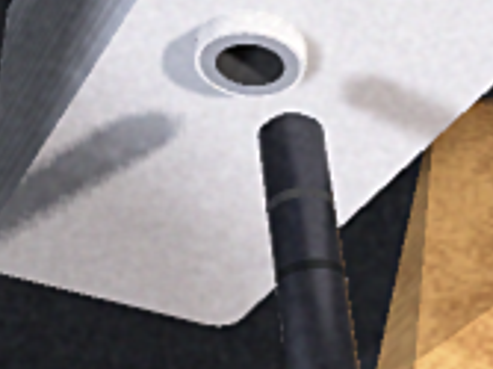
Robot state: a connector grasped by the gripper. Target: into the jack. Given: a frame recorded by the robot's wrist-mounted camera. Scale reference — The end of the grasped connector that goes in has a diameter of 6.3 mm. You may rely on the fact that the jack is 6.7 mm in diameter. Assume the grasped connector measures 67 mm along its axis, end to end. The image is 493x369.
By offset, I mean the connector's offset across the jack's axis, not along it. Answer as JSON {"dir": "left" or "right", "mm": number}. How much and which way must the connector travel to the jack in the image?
{"dir": "left", "mm": 4.0}

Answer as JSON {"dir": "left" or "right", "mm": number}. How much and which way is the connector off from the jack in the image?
{"dir": "right", "mm": 4.0}

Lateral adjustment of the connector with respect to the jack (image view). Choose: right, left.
Left

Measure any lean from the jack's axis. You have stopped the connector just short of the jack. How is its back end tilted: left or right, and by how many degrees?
Right, 8°
